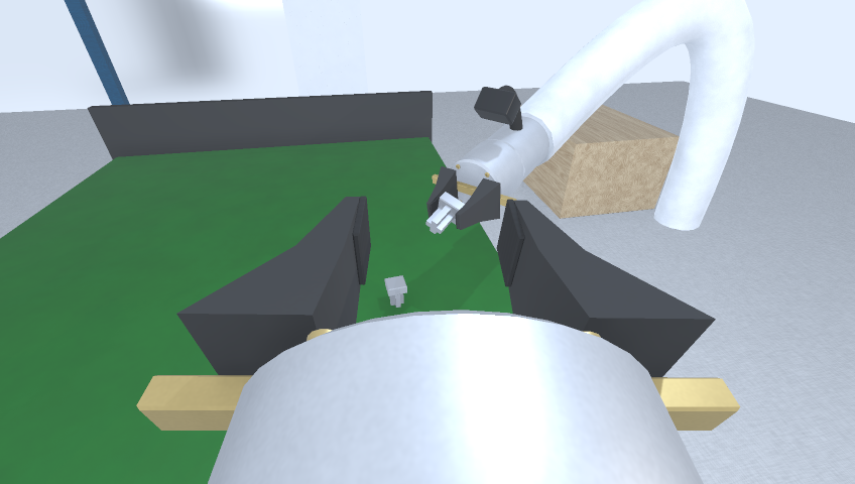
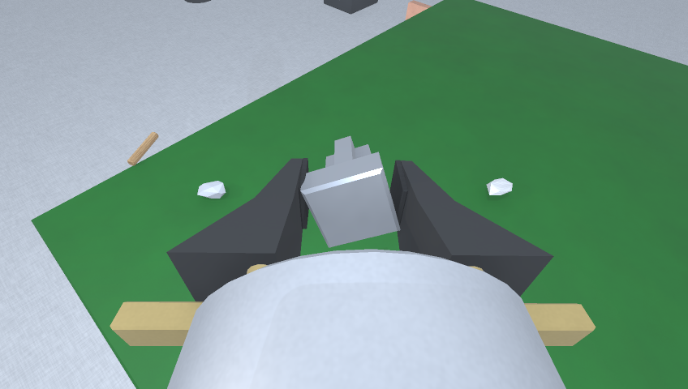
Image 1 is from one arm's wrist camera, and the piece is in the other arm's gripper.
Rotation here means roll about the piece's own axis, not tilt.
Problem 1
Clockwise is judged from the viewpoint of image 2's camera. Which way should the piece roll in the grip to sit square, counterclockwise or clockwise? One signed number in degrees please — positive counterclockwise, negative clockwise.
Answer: -20
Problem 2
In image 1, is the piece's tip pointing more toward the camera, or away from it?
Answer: Toward
